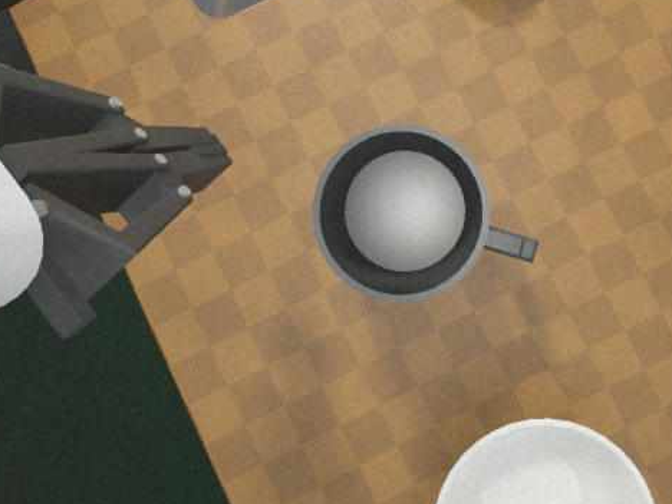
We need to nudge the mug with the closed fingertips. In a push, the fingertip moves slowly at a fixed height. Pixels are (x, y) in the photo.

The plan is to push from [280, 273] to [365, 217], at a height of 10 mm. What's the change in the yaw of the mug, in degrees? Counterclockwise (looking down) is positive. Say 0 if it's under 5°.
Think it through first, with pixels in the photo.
In the photo, it goes mostly right.
The center of mass is at [413, 214].
The push's line passes above the center of mass.
Pushing right, above the center of mass, turns it clockwise.
Answer: -10
